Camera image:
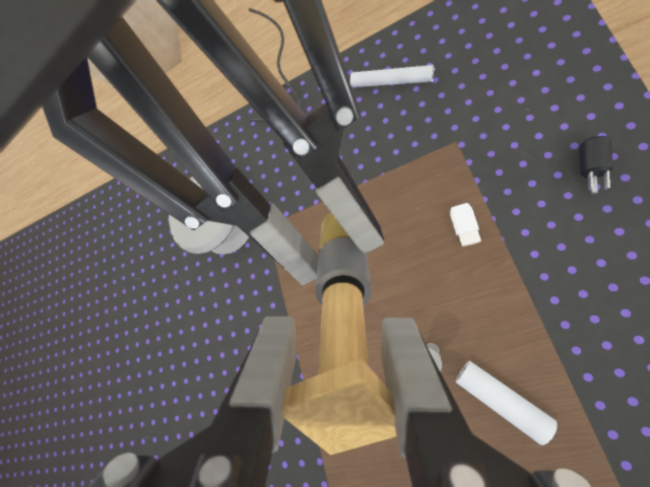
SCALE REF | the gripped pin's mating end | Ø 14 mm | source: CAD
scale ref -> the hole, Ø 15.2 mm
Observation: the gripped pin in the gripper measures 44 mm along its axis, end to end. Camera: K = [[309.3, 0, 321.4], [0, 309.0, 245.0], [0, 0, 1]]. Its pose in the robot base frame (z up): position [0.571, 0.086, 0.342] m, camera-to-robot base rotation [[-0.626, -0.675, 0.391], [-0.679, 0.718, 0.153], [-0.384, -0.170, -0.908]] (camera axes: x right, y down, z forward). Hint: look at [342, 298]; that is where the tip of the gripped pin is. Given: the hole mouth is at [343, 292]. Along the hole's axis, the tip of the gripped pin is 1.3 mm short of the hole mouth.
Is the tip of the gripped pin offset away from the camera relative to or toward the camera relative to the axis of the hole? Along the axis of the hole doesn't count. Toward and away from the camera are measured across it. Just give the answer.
away

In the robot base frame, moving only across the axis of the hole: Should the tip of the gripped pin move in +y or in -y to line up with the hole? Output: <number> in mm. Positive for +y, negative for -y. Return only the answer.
-1.4

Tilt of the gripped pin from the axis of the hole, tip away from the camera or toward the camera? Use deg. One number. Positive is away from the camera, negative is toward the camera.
0

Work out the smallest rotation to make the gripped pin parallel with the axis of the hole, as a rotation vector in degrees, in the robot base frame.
[0, 0, 0]

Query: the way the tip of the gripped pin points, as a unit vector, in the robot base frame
[0.66, -0.28, -0.70]

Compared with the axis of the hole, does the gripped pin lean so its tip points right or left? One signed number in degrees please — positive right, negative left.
0
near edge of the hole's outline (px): [342, 275]
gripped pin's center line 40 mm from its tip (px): [344, 407]
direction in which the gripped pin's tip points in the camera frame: [0.04, -0.52, 0.85]
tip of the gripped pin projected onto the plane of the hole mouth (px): [342, 295]
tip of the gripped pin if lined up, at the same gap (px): [343, 294]
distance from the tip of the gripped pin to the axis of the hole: 1.8 mm
